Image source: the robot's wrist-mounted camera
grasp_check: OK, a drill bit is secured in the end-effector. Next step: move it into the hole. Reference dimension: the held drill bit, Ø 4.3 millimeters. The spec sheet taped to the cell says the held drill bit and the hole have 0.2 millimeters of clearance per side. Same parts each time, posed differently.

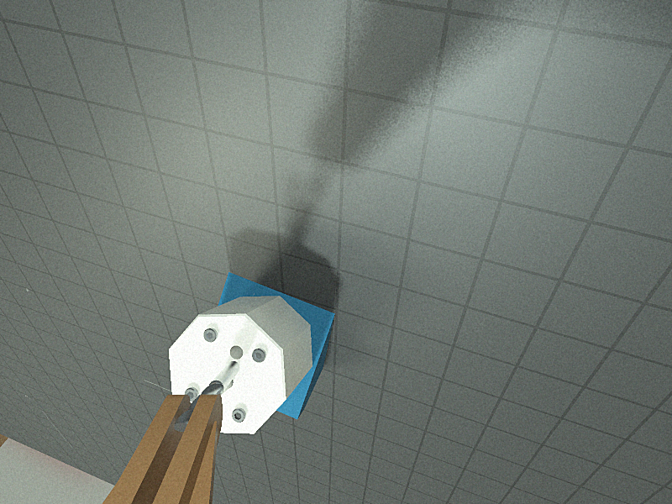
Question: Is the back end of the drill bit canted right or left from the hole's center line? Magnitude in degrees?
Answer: right, 11°

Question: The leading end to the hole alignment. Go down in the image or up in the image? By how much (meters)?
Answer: up, 0.0040 m

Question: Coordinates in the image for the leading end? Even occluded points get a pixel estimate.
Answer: (233, 367)

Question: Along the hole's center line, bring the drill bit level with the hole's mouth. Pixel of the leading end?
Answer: (237, 364)

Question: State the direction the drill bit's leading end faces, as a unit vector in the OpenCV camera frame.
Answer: [0.00, -0.01, 1.00]

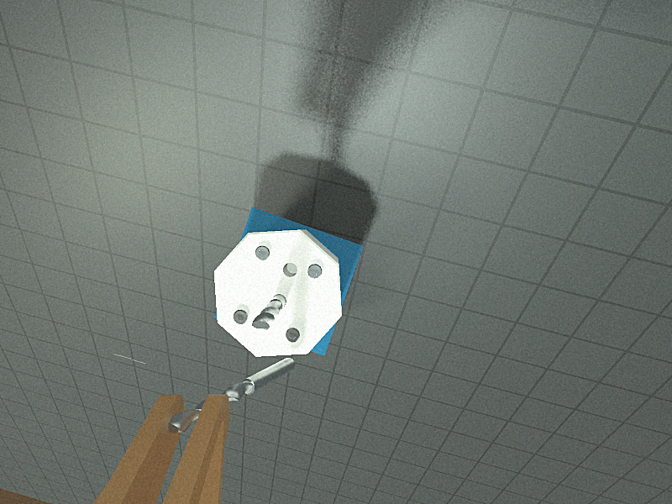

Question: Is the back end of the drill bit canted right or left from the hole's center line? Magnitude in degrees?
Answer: left, 23°

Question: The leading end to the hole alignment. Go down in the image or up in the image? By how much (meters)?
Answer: up, 0.0294 m

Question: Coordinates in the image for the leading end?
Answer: (289, 364)

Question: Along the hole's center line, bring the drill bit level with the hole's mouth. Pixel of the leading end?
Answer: (290, 360)

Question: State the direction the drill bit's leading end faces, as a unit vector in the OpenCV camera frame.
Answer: [0.39, -0.05, 0.92]

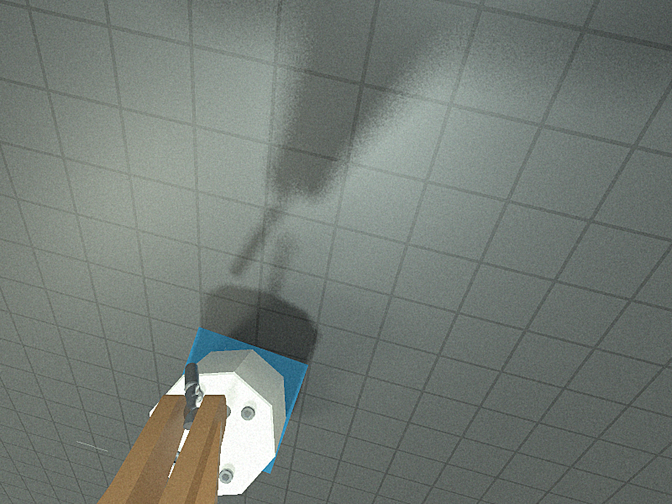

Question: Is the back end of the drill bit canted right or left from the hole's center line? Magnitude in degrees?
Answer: right, 16°

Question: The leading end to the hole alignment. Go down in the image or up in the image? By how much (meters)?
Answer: down, 0.0147 m

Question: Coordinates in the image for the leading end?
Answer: (191, 369)

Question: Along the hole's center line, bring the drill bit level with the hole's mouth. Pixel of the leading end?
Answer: (194, 366)

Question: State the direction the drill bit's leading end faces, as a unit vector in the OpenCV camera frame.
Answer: [-0.28, -0.01, 0.96]

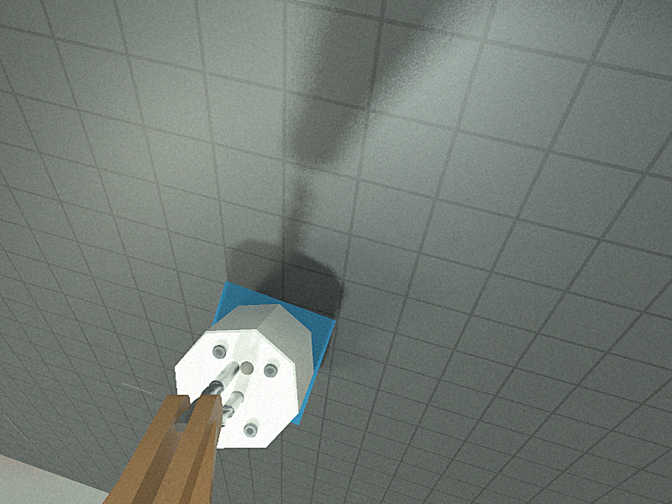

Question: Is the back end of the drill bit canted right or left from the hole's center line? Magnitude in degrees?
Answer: right, 5°

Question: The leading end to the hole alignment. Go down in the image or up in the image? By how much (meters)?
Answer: down, 0.0007 m

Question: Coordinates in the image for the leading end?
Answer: (233, 367)

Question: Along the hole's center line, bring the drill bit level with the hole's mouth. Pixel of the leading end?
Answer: (235, 365)

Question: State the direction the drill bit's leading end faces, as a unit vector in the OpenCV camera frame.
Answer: [0.00, -0.01, 1.00]

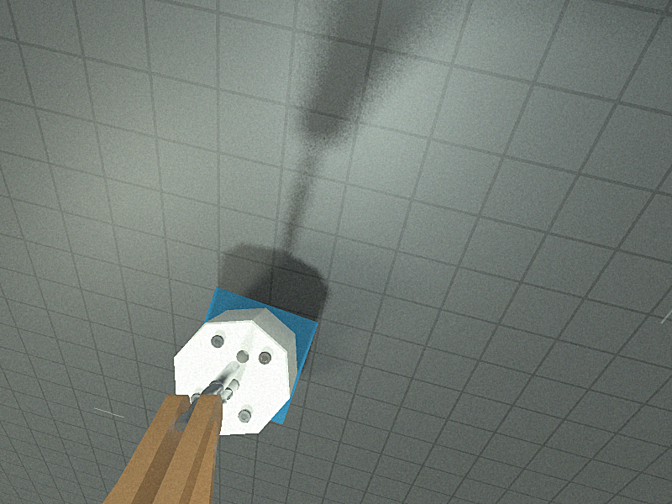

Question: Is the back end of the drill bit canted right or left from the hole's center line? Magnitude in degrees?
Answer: 0°

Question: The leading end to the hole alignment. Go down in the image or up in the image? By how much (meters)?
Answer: 0.0000 m

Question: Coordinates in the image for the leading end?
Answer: (233, 367)

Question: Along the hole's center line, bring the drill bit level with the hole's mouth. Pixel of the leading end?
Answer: (242, 356)

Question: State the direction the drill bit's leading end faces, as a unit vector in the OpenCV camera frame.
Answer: [0.00, -0.01, 1.00]

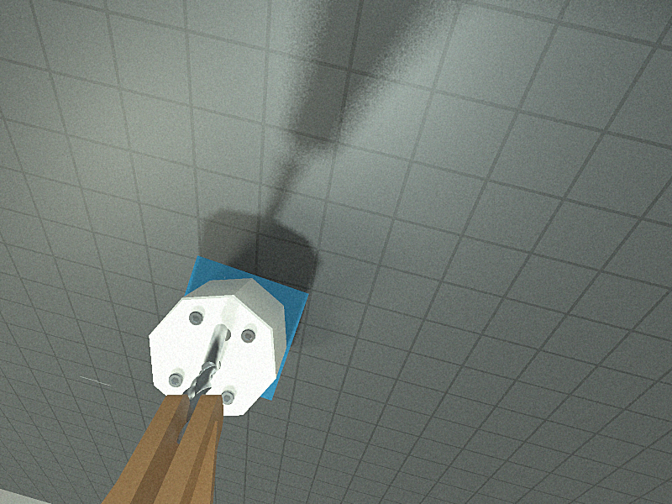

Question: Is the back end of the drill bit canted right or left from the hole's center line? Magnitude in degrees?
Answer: right, 4°

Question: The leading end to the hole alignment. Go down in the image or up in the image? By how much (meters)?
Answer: down, 0.0023 m

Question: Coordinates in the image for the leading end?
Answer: (220, 329)

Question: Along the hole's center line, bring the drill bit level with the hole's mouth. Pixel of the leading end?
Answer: (222, 327)

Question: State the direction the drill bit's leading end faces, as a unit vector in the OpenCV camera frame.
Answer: [-0.08, -0.31, 0.95]

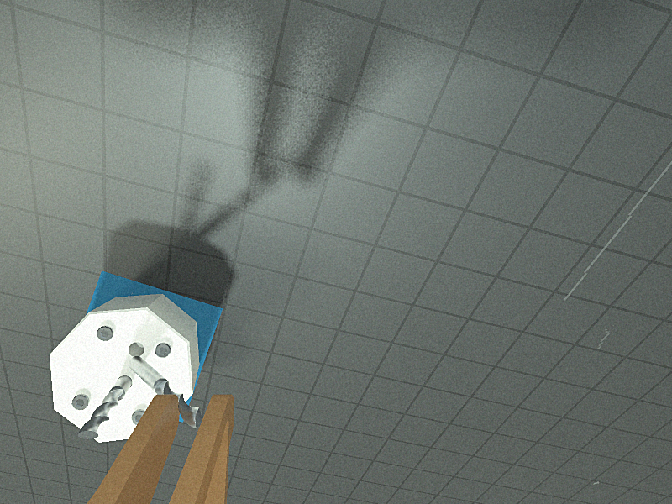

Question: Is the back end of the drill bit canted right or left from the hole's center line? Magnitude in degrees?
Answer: right, 25°

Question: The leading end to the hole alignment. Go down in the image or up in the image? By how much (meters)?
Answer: up, 0.0037 m

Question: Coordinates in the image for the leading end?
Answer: (135, 362)

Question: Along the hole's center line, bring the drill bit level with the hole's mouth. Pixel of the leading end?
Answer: (136, 361)

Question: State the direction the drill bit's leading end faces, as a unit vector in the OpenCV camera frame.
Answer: [-0.60, -0.09, 0.80]

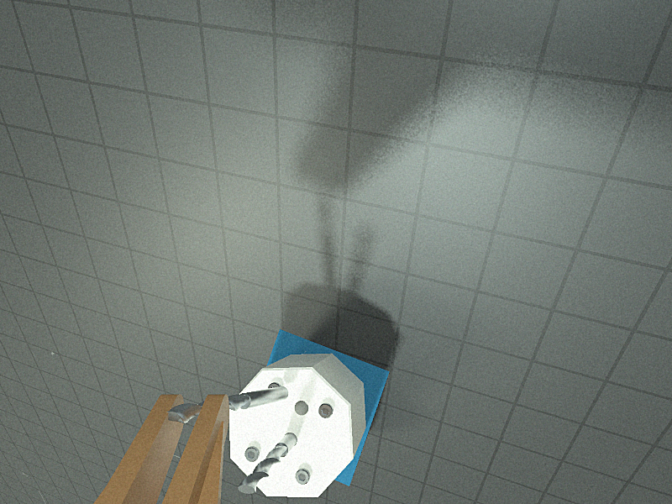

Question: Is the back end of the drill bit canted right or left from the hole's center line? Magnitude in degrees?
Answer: left, 10°

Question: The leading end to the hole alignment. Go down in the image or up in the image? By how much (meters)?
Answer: down, 0.0050 m

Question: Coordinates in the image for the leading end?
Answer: (282, 393)

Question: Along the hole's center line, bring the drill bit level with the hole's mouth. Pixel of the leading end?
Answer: (285, 391)

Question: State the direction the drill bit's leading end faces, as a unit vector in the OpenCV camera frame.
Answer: [0.34, 0.16, 0.93]
